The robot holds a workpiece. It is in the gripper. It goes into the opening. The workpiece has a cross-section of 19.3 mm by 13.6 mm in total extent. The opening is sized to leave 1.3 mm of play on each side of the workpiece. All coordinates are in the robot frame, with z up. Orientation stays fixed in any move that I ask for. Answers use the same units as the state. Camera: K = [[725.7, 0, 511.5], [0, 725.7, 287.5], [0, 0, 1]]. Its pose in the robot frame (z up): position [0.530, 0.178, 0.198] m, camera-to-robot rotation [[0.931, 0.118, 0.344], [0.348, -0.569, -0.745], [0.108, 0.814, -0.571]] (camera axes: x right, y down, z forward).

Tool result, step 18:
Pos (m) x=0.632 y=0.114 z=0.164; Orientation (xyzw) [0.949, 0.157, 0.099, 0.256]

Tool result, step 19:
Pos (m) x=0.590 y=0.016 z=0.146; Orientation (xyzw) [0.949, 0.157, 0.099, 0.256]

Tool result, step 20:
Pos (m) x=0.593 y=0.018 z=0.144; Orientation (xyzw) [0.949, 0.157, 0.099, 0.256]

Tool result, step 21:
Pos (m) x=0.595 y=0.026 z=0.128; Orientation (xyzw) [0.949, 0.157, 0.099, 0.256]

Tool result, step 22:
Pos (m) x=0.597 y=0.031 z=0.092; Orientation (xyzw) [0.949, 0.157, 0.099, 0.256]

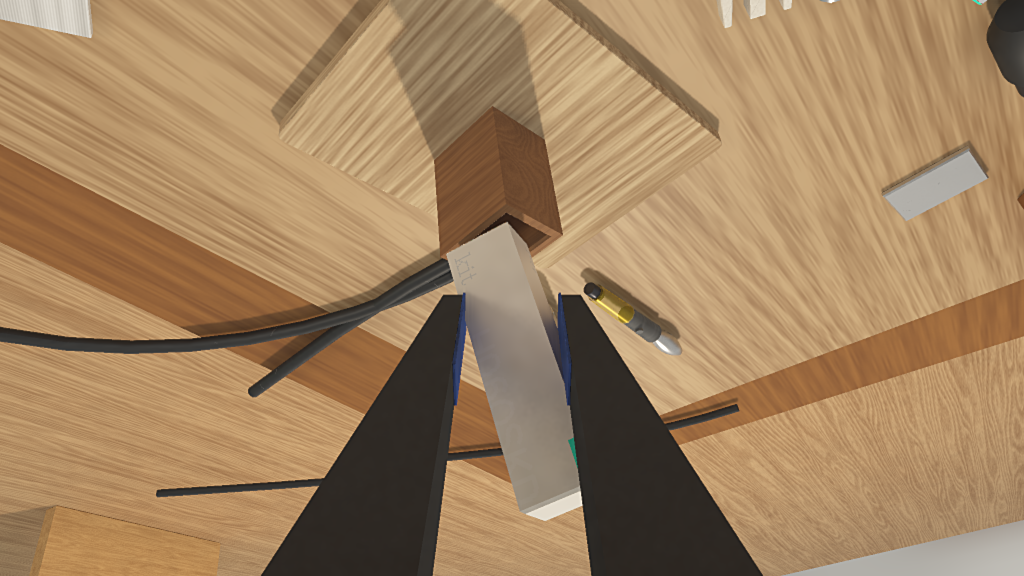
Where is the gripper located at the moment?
x=0.597 y=0.031 z=0.092

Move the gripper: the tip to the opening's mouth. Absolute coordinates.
x=0.603 y=0.028 z=0.088

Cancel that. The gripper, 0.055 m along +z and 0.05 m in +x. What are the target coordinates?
x=0.647 y=0.031 z=0.147
